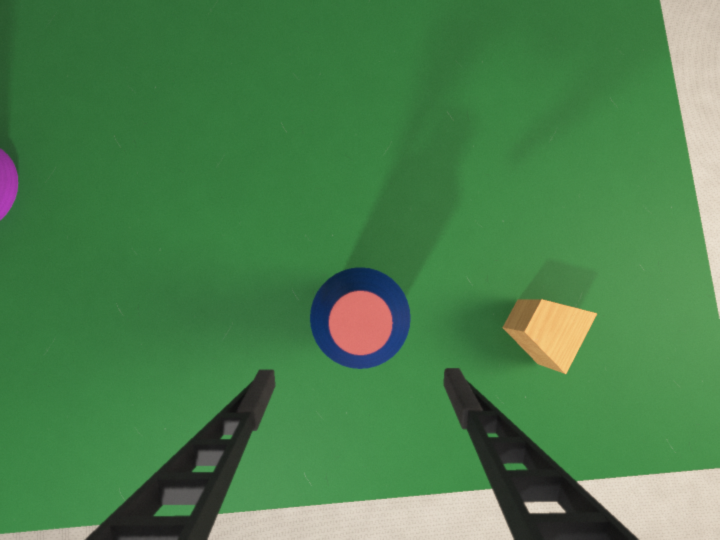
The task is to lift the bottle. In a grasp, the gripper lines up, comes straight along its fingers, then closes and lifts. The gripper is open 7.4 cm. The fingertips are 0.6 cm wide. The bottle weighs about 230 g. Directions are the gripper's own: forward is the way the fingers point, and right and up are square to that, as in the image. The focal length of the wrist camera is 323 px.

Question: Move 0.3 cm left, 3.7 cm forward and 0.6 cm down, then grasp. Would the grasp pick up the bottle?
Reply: No.

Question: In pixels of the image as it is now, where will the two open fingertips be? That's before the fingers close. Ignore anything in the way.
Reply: [287, 348] and [421, 347]

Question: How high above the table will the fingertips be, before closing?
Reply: 11.3 cm
